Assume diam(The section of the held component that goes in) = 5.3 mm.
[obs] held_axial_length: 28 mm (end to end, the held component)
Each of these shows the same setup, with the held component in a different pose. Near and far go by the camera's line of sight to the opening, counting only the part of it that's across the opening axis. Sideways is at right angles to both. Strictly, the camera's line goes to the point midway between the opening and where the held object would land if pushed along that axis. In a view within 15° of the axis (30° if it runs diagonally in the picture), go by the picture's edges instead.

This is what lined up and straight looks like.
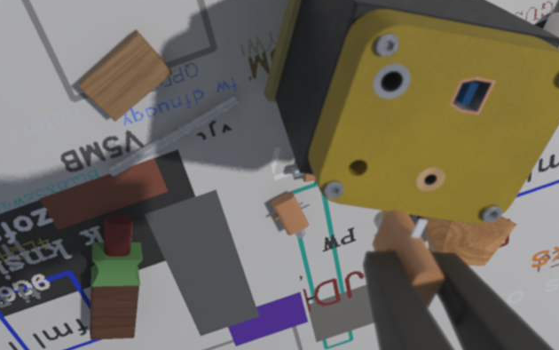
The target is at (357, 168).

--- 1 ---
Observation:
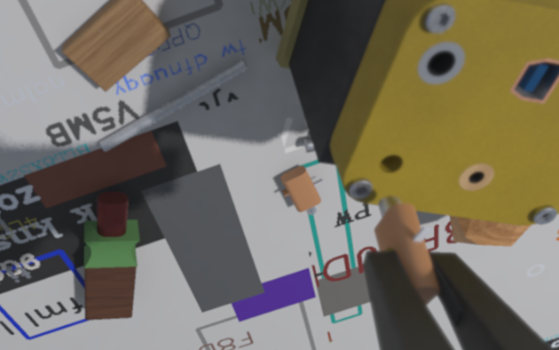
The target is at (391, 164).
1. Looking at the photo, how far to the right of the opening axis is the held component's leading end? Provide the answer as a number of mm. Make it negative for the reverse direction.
-4

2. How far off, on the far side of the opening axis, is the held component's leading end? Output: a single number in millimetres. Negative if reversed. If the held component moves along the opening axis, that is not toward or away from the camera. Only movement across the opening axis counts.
7

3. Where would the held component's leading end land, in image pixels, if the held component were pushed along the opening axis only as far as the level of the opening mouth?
(383, 189)

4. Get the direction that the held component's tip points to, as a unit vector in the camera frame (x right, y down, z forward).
[0.01, -0.77, 0.63]

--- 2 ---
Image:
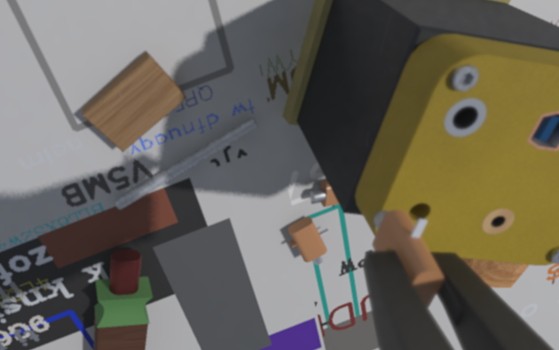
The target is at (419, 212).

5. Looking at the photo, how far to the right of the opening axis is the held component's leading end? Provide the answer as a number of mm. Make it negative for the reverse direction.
-8

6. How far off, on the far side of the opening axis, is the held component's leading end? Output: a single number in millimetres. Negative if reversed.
-7

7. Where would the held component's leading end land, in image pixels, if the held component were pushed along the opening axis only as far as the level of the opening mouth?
(379, 211)

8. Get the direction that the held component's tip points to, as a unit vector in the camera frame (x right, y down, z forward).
[0.00, -0.55, 0.84]

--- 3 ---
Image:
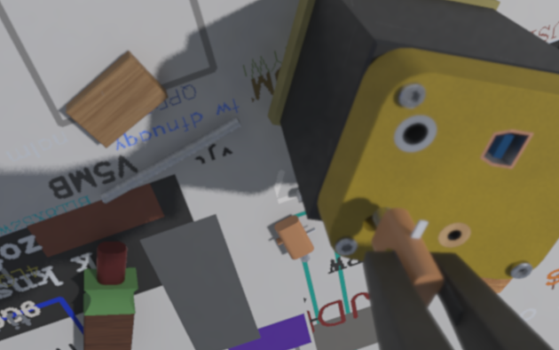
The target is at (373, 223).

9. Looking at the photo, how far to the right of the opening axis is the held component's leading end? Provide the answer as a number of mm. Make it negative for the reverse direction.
3

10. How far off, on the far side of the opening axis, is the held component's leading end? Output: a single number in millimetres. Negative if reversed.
-4

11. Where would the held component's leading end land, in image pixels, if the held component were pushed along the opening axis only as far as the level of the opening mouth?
(379, 207)

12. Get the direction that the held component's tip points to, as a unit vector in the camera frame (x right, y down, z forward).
[-0.02, -0.60, 0.80]

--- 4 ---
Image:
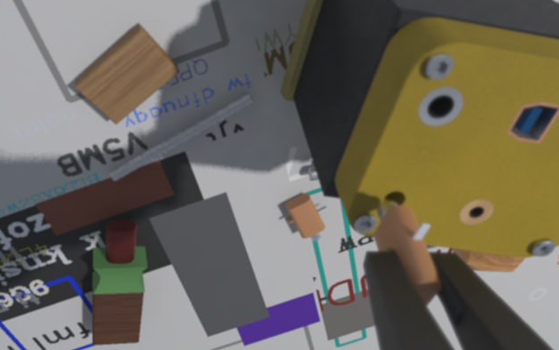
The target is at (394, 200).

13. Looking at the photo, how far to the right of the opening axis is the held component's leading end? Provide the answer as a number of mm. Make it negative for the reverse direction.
-2

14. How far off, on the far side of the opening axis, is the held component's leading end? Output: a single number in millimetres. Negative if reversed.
-2

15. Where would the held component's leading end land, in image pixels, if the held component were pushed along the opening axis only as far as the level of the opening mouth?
(382, 198)

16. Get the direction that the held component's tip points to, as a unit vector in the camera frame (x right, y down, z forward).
[0.01, -0.69, 0.72]

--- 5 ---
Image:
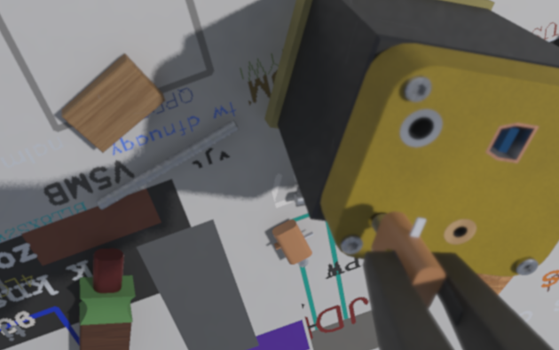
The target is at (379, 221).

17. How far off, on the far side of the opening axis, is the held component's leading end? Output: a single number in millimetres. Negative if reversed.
-1

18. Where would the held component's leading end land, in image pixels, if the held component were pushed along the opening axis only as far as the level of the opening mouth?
(378, 216)

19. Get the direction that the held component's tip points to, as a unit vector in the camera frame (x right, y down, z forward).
[-0.02, -0.49, 0.87]

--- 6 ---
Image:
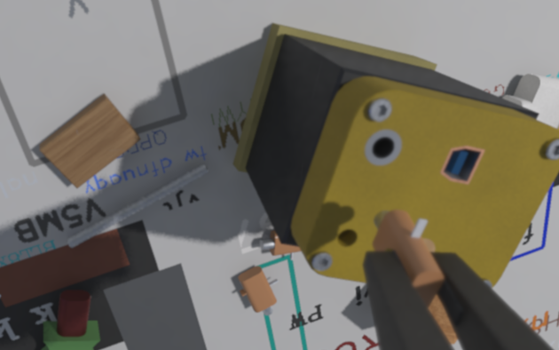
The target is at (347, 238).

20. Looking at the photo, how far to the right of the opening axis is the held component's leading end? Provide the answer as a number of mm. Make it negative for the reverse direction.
11

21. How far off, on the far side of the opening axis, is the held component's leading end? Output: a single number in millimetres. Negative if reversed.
-5

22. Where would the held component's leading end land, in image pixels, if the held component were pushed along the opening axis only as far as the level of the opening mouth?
(370, 203)

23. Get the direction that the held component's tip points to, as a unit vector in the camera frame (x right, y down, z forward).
[0.00, -0.55, 0.84]

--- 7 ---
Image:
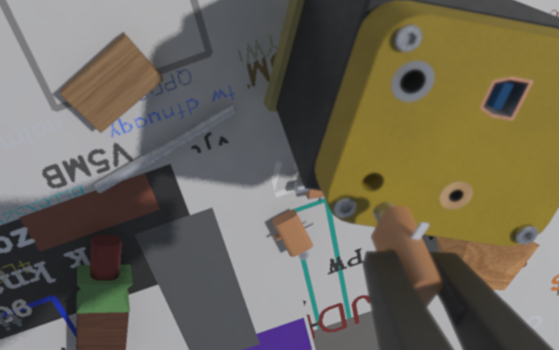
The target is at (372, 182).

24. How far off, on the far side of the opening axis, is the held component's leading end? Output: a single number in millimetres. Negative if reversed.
5

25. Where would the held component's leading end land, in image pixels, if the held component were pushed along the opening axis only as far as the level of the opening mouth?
(376, 197)

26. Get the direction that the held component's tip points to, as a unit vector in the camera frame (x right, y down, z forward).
[-0.03, -0.68, 0.73]
